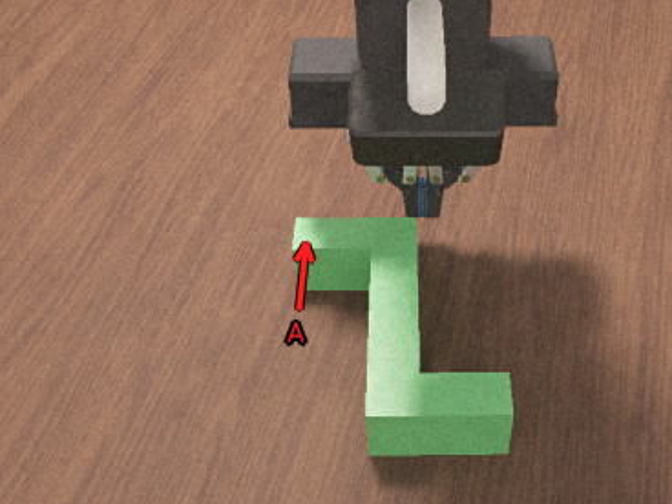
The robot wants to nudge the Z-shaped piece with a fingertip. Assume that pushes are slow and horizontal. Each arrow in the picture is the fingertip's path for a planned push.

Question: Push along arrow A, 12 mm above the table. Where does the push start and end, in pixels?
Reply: From [299, 308] to [306, 244]

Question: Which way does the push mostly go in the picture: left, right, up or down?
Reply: up

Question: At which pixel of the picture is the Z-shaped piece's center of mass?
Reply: [394, 327]

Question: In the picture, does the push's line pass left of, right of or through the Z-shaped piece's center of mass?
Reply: Left of it

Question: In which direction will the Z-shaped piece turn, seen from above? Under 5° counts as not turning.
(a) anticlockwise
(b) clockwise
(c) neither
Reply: b
